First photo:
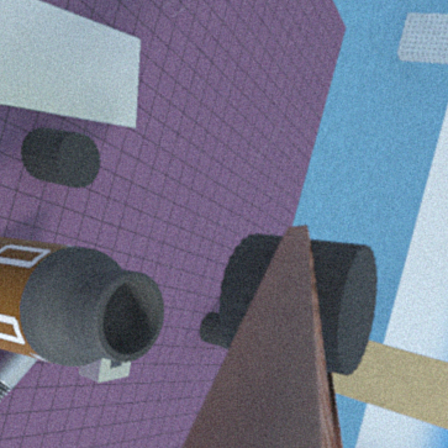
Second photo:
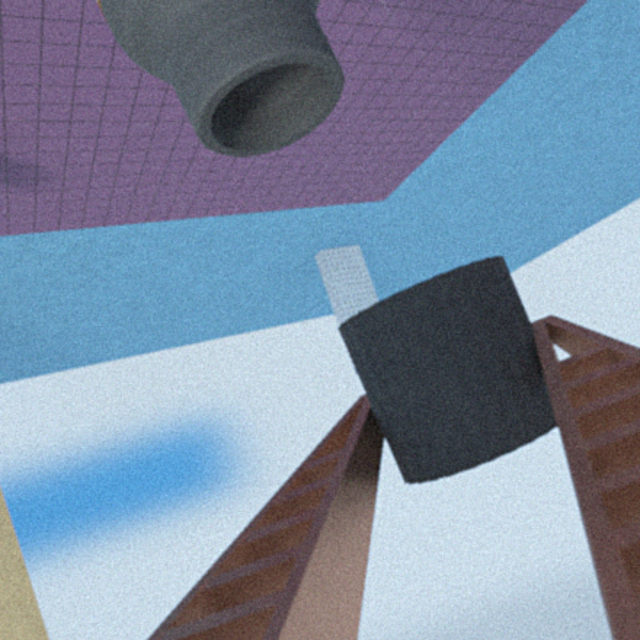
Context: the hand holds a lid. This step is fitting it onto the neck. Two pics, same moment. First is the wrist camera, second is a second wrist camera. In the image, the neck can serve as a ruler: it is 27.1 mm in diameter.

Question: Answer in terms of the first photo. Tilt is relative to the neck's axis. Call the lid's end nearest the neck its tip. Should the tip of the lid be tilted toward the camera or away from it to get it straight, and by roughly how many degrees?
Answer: Away from the camera, 6°
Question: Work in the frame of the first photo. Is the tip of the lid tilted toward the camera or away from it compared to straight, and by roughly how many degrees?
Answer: Toward the camera, 6°
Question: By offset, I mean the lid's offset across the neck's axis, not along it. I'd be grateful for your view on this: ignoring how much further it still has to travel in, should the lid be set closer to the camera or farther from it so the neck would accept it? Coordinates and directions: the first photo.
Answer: closer
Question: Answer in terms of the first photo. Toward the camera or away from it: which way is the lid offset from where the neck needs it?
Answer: Away
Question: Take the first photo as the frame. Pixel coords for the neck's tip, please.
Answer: (133, 317)
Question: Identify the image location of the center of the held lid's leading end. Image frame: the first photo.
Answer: (250, 294)
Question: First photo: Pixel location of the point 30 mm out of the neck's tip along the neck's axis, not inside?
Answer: (215, 334)
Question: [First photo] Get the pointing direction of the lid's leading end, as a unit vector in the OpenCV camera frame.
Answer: [-0.92, -0.15, 0.35]
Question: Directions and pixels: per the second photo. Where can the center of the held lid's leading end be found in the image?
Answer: (420, 293)
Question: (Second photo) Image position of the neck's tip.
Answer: (273, 110)
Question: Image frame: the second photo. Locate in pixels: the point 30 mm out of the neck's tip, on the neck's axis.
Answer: (350, 266)
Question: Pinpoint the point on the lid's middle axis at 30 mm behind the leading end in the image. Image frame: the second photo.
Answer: (484, 446)
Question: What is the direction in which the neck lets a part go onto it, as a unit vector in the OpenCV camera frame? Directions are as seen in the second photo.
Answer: [-0.44, -0.90, 0.05]
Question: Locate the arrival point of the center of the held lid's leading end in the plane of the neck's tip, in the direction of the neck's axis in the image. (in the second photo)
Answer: (329, 110)
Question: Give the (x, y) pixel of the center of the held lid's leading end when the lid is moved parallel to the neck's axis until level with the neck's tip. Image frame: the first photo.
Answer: (144, 278)
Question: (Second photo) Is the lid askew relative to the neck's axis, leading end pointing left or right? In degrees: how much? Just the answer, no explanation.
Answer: Right, 3°
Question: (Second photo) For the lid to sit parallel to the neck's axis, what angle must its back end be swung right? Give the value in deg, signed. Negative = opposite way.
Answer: 3
